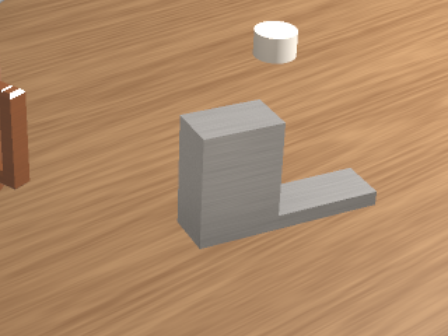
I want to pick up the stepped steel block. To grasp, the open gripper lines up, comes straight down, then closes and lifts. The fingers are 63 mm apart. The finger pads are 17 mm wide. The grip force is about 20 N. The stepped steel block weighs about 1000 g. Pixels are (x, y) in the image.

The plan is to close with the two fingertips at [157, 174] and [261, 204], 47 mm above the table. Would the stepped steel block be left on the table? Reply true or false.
true
